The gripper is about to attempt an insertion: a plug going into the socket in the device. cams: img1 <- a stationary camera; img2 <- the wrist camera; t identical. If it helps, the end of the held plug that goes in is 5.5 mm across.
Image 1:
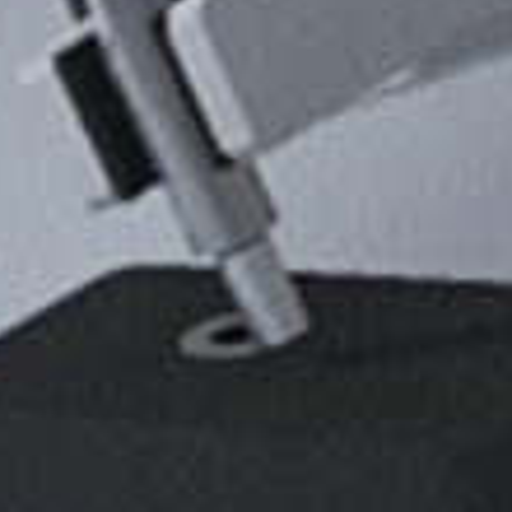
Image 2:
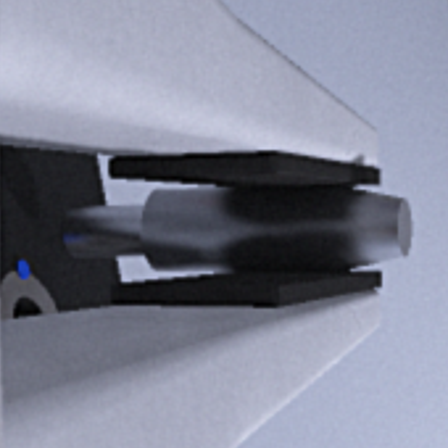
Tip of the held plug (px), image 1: x=286, y=342
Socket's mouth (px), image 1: x=239, y=334
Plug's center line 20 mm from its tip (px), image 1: x=196, y=150
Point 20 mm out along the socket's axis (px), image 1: x=205, y=141
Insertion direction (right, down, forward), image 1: [0.11, 0.94, 0.32]
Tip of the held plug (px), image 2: x=69, y=231
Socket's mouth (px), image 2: x=30, y=325
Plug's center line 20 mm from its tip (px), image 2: x=239, y=229
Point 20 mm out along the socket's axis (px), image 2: x=198, y=271
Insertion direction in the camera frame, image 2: [-0.92, 0.29, 0.28]
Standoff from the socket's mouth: 2.6 mm
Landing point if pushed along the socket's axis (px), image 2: x=50, y=238
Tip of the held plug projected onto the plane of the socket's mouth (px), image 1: x=290, y=367
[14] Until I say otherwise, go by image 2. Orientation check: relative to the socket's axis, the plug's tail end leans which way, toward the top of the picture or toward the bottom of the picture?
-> Down
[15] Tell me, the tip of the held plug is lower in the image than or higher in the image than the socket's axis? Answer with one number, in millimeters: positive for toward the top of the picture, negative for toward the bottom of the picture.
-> 8.0
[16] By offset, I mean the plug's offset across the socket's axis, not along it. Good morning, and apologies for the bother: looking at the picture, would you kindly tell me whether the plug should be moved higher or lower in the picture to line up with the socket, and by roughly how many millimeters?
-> Lower, by 8.0 mm
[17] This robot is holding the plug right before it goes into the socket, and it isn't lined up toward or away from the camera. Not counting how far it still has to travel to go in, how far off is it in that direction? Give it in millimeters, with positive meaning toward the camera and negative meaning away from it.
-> -9.4 mm
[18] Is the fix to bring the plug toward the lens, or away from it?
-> Toward the lens, 9.4 mm.
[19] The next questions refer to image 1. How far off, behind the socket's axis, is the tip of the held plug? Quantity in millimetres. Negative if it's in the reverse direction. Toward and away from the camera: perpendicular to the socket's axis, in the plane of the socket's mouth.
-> -11.6
